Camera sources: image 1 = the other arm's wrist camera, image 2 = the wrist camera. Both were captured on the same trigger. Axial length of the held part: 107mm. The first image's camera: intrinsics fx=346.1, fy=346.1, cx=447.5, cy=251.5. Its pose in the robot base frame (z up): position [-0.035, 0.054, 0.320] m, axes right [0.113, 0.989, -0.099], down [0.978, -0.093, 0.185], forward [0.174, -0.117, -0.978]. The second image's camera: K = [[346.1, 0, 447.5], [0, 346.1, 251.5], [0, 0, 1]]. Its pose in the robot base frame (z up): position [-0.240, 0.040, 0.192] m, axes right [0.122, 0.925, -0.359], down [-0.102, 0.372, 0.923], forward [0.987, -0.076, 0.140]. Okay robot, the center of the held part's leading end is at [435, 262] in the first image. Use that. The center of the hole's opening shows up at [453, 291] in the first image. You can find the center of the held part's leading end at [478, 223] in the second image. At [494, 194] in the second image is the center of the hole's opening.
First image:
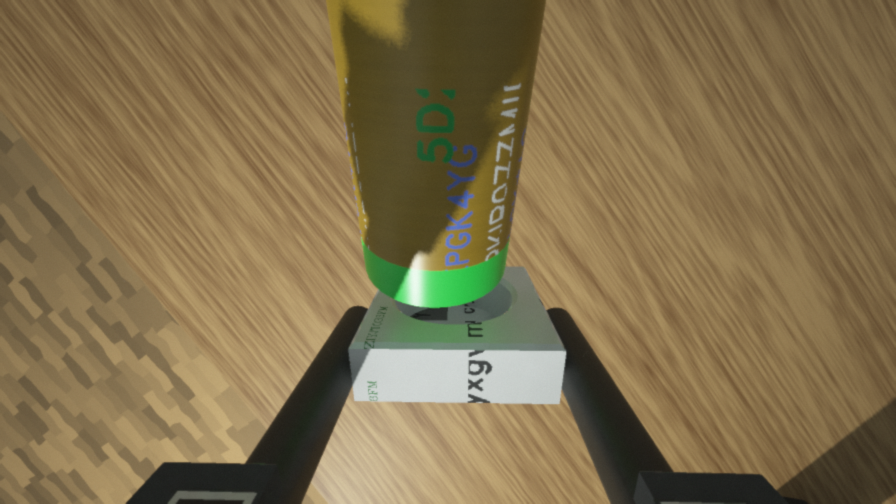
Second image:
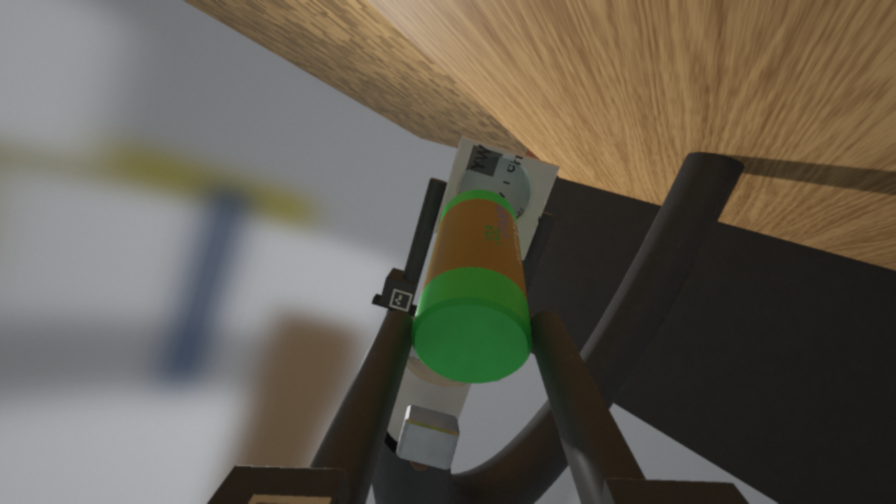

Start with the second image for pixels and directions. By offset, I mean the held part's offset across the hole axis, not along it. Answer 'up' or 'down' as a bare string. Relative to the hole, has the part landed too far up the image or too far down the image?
down
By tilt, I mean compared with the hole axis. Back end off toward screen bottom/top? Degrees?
Toward screen bottom, 16°
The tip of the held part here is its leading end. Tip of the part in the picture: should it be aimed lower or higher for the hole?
lower
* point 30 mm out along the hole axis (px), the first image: [453, 223]
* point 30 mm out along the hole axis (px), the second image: [497, 200]
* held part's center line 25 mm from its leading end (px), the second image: [477, 242]
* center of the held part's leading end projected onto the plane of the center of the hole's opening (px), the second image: [477, 217]
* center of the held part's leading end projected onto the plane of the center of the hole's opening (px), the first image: [436, 313]
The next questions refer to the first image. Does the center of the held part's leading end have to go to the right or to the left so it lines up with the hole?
right
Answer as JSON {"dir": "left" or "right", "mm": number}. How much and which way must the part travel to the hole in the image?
{"dir": "right", "mm": 7}
